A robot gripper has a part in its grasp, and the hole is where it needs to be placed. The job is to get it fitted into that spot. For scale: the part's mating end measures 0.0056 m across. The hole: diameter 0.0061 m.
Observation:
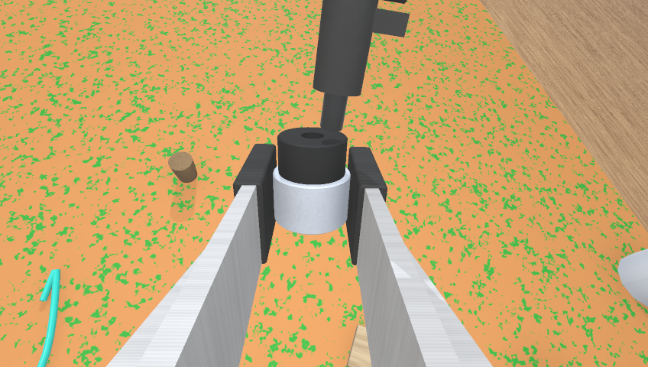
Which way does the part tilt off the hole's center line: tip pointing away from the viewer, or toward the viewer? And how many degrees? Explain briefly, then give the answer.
If it were straight, the part would be seen about 76° from end-on
It's seen about 73° from end-on
Its tail end leans 76 - 73 = 3° toward the viewer, so its tip points away from the viewer
So: away, 3 degrees
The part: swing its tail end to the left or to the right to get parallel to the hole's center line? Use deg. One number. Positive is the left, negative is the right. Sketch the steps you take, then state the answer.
Tip at (331, 127)
20 mm back along its center line: (344, 37)
If it were straight, that would be at (335, 36)
The difference has a component of 9.3 px to the right
At about 4.62 px/mm, that's 9.3 / 4.62 = 2.0 mm
Its tail end leans asin(2.0 / 20) = 6° that way, so its tip points to the left
So: 6
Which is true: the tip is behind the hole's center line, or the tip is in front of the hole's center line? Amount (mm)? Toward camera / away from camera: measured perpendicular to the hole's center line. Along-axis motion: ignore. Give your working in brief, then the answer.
Tip at (331, 127), hole at (312, 135)
Gap along the axis ≈ 3.1 mm
Pushed straight in, it lands at (330, 140)
Its miss has a component of 4.0 px toward the viewer
Scale that way ≈ 1.09 px/mm
Offset = 4.0 / 1.09 = 3.7 mm
So: in front, 3.7 mm
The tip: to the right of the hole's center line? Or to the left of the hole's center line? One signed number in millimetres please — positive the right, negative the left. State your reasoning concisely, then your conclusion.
Tip at (331, 127), hole at (312, 135)
Gap along the axis ≈ 3.1 mm
Pushed straight in, it lands at (330, 140)
Its miss has a component of 18.0 px to the right
Scale that way ≈ 3.91 px/mm
Offset = 18.0 / 3.91 = 4.6 mm
So: 4.6
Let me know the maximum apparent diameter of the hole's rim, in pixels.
23 px
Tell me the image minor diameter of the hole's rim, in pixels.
6 px
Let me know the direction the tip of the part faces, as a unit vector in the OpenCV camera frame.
[-0.14, 0.86, 0.49]
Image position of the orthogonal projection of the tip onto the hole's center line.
(312, 123)
